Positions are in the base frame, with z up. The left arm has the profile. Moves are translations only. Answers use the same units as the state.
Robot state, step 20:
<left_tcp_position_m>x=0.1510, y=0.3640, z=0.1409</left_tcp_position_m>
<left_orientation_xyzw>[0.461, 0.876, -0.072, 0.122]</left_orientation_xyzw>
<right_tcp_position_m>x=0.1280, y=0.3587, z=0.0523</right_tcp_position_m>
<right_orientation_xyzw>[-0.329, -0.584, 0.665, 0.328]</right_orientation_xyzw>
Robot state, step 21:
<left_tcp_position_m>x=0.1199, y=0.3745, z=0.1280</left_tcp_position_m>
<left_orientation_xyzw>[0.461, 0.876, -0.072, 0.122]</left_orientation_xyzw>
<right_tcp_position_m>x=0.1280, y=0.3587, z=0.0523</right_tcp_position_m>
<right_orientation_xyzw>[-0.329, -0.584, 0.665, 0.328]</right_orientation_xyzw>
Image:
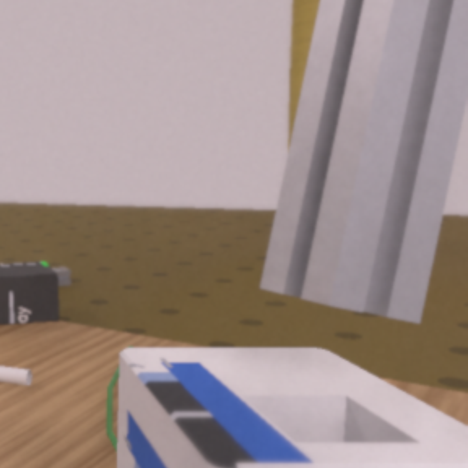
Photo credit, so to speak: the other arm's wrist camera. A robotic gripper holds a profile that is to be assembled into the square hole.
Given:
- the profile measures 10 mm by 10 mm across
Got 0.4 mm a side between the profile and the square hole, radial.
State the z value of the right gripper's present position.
0.0523
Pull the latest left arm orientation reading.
[0.461, 0.876, -0.072, 0.122]
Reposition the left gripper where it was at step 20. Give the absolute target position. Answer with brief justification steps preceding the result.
Now at x=0.1199, y=0.3745, z=0.1280
Move by x=0.0311, y=-0.0105, z=0.0129
x: 0.1199 + 0.0311 = 0.1510
y: 0.3745 - 0.0105 = 0.3640
z: 0.1280 + 0.0129 = 0.1409
Answer: x=0.1510, y=0.3640, z=0.1409
